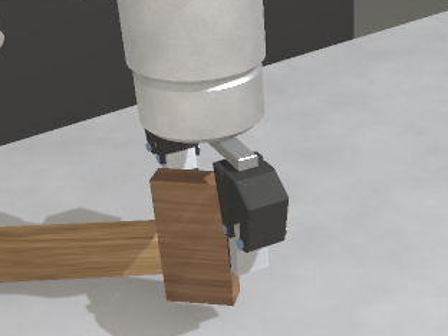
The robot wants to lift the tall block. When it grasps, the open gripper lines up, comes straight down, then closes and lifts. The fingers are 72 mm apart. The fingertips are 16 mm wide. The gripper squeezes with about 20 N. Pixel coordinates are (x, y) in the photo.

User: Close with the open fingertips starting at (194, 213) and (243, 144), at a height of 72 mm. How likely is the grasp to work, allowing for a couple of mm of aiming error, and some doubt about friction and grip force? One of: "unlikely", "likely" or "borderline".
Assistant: borderline
